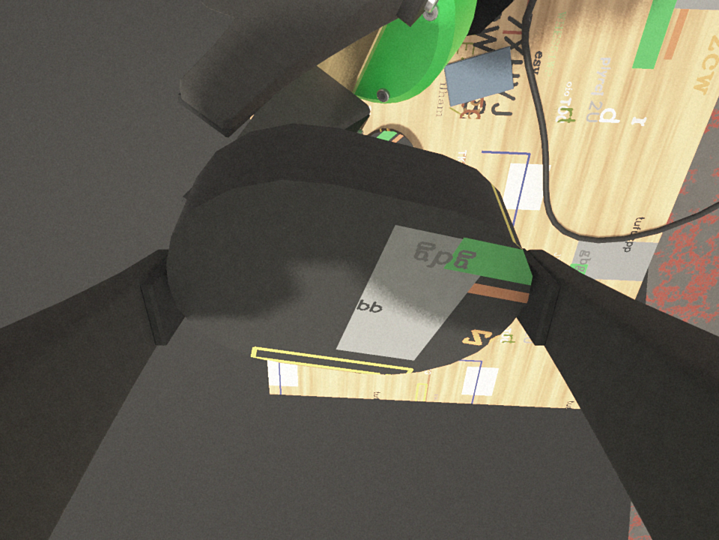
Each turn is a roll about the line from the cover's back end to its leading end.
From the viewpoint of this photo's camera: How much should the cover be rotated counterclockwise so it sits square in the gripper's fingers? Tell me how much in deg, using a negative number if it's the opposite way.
15
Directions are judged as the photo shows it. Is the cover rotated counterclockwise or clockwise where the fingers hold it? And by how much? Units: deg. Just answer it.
clockwise, 15°
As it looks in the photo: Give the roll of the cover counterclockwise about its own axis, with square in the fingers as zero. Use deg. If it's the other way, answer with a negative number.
-15
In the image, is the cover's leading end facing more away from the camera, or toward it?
away
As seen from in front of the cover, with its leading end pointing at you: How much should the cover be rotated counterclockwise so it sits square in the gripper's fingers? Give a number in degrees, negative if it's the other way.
-15
